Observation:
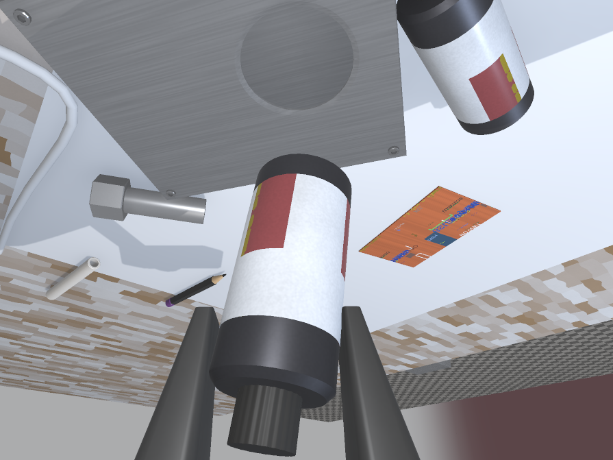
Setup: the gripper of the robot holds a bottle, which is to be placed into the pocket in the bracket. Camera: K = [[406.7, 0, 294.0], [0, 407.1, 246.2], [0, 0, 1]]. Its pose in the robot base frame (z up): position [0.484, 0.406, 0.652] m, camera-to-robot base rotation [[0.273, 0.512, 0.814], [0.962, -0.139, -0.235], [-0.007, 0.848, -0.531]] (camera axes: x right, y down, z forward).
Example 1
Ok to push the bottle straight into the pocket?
Not yet. Tilt the bottle's rear end 7° right, pivoting on its leading end. Shift the bottle 12 mm towards the camera. Then guide it straight in.
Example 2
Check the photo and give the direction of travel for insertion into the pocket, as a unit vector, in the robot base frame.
[0.00, 0.00, -1.00]
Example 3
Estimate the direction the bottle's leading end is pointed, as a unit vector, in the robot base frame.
[0.05, 0.12, -0.99]
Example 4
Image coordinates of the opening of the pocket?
(296, 65)
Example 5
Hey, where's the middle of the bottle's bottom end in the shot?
(304, 184)
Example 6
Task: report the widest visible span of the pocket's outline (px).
113
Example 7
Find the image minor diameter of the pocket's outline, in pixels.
103
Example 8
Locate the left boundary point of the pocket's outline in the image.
(240, 66)
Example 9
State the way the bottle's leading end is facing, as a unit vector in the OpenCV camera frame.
[0.14, -0.83, 0.54]
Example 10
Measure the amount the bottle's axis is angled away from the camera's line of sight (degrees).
48
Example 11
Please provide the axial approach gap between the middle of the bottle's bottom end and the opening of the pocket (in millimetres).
45
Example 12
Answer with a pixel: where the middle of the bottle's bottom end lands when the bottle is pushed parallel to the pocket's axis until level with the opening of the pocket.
(303, 94)
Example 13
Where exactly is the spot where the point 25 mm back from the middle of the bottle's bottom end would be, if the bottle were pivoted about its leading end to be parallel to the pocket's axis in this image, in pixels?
(304, 249)
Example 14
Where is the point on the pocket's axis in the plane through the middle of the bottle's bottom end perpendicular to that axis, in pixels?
(296, 158)
